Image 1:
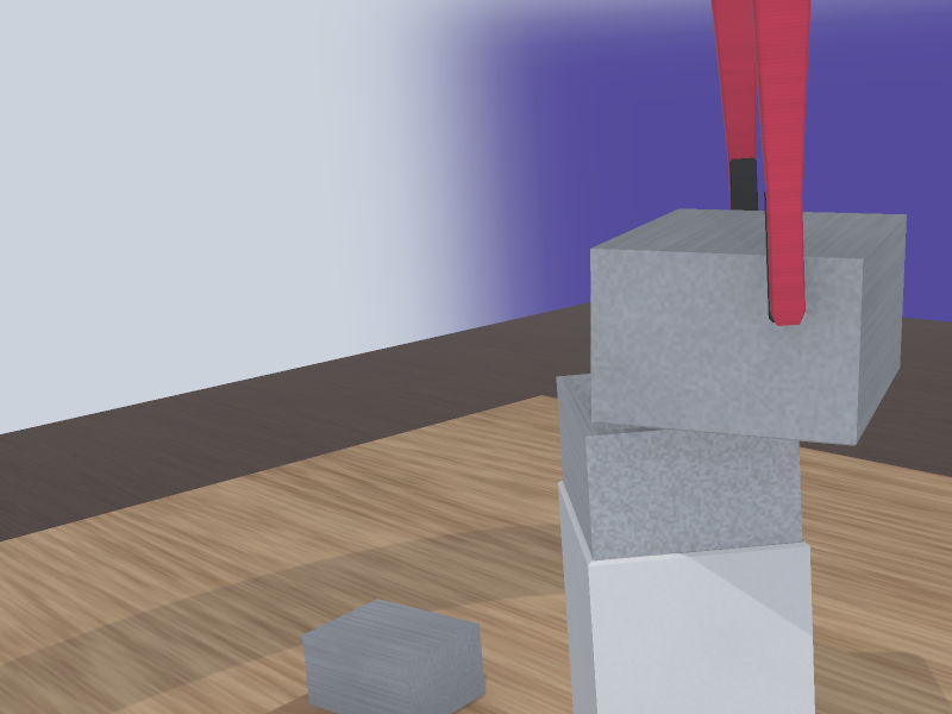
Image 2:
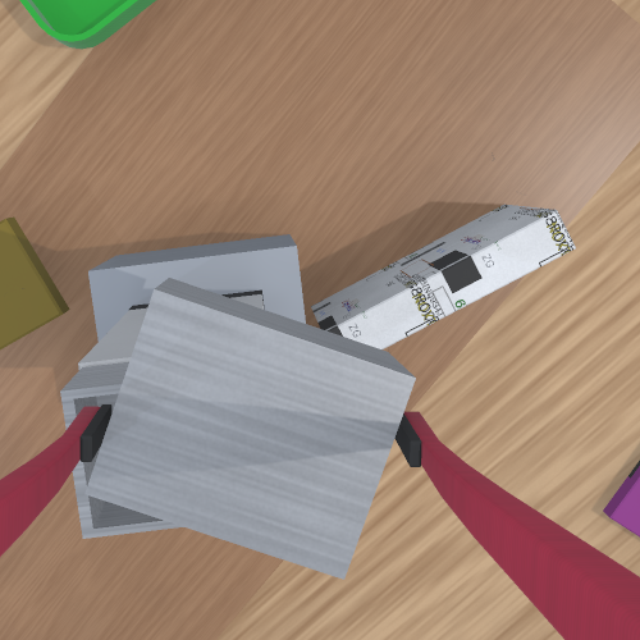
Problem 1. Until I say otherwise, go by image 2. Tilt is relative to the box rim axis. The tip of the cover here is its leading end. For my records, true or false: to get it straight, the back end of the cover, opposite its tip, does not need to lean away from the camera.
False
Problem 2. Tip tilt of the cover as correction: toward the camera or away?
As correction, the tip should be tilted 3° toward the camera.
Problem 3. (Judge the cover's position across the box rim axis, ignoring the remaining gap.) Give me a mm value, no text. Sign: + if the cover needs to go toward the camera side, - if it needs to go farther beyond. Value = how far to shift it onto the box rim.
-17
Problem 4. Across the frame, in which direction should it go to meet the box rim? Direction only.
left
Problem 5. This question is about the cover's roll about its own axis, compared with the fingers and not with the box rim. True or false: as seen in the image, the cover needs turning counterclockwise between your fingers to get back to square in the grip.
True
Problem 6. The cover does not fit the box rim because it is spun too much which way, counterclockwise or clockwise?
clockwise
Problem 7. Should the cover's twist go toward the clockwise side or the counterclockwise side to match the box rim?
counterclockwise
